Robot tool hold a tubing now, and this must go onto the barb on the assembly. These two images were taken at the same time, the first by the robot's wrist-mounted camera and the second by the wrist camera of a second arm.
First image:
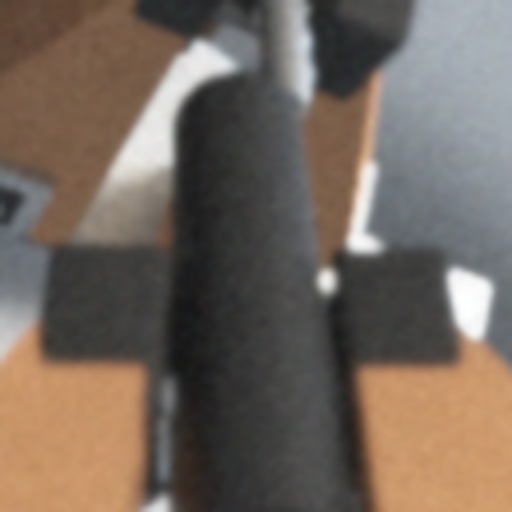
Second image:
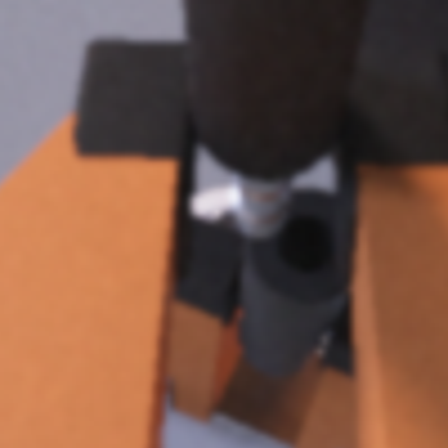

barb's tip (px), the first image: (285, 107)
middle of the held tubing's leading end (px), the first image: (236, 127)
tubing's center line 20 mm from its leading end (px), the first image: (244, 255)
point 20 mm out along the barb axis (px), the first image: (292, 236)
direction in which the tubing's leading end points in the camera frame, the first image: [-0.06, -0.60, 0.80]
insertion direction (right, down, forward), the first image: [-0.03, -0.63, 0.78]
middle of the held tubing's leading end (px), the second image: (306, 243)
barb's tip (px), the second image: (260, 216)
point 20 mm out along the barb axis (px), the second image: (256, 272)
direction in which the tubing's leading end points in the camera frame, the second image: [0.06, -0.23, -0.97]
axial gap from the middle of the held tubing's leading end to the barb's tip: 5 mm
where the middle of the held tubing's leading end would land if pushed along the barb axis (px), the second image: (309, 228)
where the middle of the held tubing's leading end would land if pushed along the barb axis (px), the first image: (236, 98)
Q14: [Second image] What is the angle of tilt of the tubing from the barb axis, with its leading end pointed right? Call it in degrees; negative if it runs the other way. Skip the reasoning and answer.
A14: +1
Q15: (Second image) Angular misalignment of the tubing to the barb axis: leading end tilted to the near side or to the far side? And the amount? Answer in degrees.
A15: 3° to the near side
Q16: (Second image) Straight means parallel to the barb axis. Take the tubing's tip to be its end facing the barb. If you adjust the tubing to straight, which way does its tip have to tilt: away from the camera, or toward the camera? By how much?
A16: Away from the camera, 3 degrees
